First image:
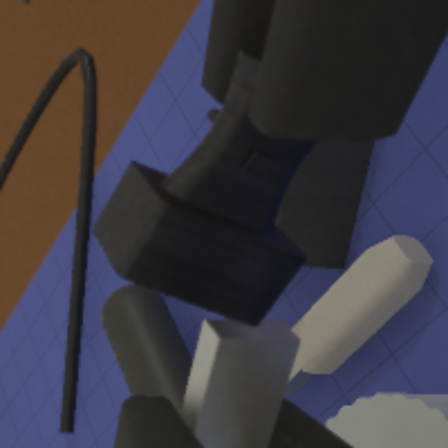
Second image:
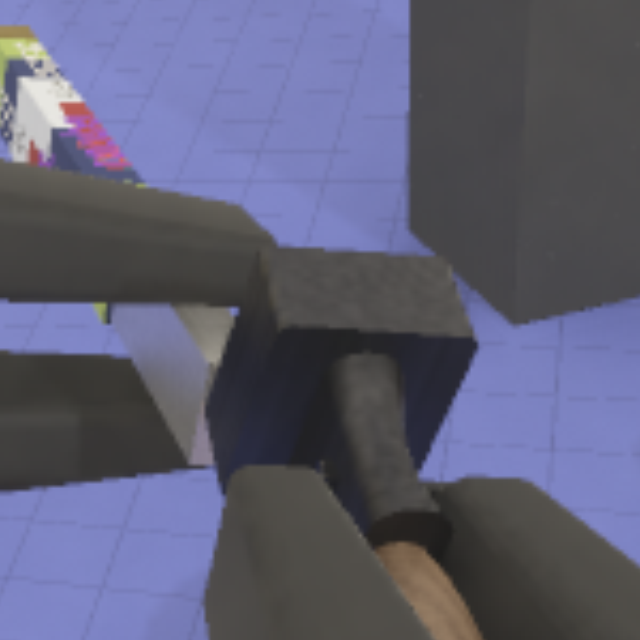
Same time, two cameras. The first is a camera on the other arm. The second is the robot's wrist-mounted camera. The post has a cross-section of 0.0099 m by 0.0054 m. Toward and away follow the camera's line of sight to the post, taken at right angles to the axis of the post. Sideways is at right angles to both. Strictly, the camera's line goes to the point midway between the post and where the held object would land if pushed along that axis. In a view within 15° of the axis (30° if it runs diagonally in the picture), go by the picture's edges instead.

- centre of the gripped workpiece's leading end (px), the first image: [170, 277]
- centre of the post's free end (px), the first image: [251, 329]
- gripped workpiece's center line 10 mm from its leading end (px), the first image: [216, 206]
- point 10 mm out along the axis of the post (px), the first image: [272, 253]
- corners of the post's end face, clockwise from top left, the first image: [204, 318], [282, 320], [301, 340], [219, 338]
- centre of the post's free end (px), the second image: [230, 416]
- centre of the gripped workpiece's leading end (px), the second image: [319, 339]
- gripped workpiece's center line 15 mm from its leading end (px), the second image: [356, 468]
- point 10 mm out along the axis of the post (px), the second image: [262, 466]
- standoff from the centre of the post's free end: 0.5 cm
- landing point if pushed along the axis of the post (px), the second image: [302, 317]
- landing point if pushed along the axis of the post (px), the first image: [162, 312]
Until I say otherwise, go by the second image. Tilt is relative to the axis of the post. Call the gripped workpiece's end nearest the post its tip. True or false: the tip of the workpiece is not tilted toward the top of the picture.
False
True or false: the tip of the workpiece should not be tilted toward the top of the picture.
True
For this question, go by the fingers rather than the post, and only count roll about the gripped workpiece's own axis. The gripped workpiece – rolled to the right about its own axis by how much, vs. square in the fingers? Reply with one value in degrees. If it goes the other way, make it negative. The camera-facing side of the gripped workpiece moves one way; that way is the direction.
0
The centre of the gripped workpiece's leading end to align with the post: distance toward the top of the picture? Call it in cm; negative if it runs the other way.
-0.9
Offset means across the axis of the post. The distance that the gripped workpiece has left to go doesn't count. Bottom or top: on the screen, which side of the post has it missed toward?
top
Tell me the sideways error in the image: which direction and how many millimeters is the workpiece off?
Right, 5 mm
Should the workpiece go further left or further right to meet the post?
left
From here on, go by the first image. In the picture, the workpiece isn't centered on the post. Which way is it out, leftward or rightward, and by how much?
Leftward, 11 mm
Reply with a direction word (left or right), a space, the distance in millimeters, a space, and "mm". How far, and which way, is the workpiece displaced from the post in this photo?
left 11 mm
